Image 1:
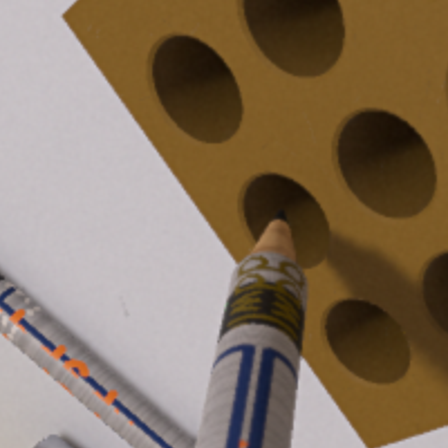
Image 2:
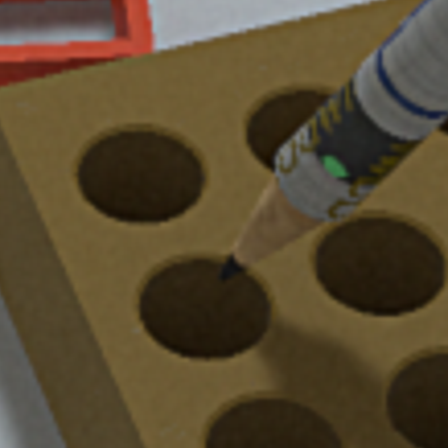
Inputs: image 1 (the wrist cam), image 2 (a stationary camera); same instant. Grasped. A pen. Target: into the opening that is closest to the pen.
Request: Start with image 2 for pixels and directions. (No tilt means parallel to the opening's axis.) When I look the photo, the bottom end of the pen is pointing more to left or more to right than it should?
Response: left

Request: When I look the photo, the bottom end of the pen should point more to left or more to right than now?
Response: right

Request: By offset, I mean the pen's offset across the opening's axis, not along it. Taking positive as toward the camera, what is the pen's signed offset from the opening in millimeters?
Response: -2.9 mm

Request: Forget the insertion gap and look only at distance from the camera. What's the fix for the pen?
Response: Move it toward the camera.

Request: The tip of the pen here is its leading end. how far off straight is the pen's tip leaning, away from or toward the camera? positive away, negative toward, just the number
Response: +4°

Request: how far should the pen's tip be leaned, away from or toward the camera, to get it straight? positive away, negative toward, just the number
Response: -4°

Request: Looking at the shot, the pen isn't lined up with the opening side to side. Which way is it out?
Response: Right
